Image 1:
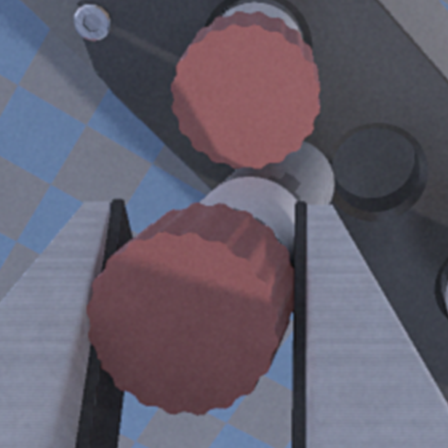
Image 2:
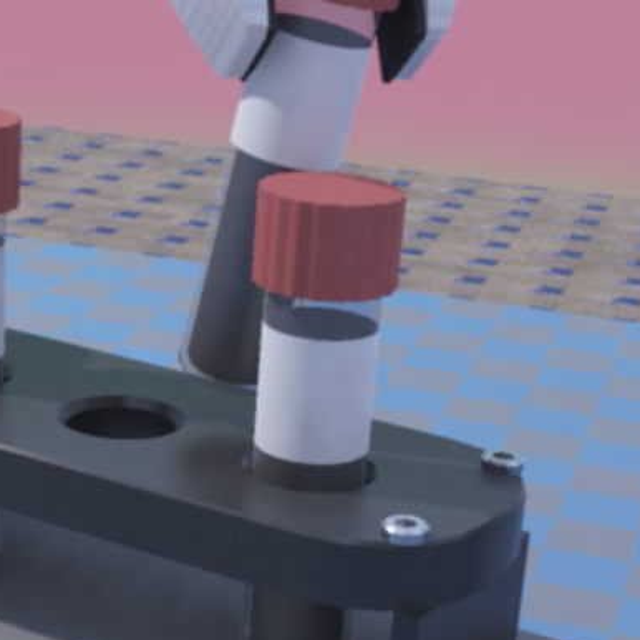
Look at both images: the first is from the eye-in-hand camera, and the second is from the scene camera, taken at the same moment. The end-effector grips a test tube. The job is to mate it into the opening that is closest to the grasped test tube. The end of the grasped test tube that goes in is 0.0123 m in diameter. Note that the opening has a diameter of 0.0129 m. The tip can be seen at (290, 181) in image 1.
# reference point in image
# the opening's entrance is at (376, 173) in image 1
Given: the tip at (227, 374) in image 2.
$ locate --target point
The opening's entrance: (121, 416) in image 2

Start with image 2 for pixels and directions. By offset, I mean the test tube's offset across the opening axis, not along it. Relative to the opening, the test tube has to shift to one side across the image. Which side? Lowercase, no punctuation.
left
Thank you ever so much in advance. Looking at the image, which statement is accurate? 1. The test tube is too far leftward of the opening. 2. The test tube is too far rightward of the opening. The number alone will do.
2
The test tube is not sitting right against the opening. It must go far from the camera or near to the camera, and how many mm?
Near to the camera, by 3 mm.
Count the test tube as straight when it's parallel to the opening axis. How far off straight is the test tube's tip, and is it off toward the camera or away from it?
4°, away from the camera
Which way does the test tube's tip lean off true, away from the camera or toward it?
Away
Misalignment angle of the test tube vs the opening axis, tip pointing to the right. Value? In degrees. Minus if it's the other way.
-10
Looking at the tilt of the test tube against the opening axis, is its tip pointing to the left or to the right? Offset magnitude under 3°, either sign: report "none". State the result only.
left
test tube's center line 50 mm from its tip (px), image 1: (199, 302)
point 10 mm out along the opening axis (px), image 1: (382, 196)
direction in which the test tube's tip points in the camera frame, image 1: [0.08, -0.22, 0.97]
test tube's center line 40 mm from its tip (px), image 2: (314, 38)
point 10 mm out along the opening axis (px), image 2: (125, 334)
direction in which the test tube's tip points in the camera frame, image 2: [-0.23, 0.88, 0.41]
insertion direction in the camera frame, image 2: [-0.06, 0.93, 0.36]
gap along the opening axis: 5 mm
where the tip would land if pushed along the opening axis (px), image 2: (225, 413)
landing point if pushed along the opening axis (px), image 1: (290, 170)
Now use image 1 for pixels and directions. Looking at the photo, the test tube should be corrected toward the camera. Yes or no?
No
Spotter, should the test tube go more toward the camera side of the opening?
No
